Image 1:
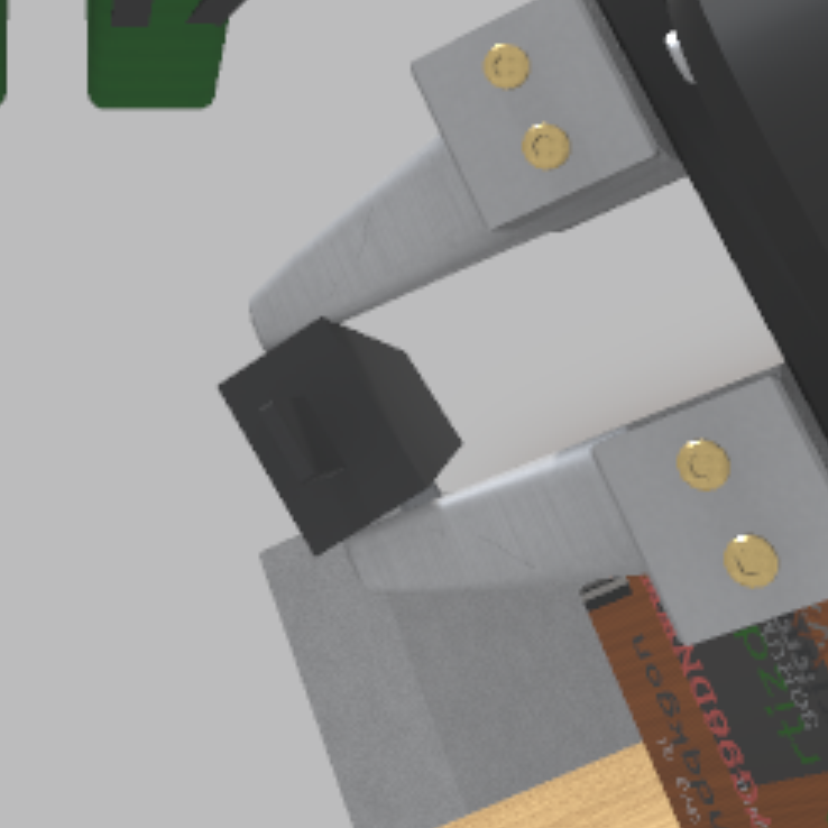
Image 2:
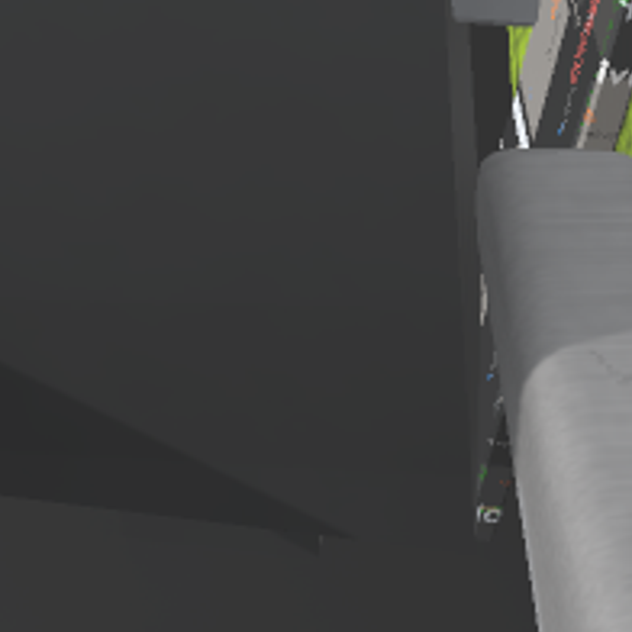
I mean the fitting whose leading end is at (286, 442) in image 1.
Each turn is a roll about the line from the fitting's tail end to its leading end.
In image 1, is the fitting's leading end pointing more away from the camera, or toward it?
toward
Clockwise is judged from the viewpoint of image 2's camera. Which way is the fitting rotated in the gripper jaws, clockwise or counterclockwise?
clockwise
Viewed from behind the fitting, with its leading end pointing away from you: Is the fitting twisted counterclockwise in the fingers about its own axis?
no
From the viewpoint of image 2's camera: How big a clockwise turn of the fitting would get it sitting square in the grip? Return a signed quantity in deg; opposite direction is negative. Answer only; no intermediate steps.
-9
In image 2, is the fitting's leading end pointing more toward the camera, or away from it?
away
